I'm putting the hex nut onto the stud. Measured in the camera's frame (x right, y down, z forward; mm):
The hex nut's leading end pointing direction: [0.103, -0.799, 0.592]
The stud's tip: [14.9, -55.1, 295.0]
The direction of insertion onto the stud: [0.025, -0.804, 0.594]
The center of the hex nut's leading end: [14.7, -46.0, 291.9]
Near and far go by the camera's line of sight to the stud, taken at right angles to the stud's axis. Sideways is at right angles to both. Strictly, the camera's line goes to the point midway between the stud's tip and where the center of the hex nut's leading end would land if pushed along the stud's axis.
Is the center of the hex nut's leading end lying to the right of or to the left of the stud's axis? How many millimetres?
left, 0.1 mm
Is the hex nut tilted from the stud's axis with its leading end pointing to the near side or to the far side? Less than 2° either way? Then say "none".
none
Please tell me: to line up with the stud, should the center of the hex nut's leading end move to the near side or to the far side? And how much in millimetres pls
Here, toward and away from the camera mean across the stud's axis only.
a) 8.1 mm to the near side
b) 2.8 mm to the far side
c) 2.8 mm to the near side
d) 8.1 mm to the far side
c
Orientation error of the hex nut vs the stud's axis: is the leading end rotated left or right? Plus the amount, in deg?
right, 5°
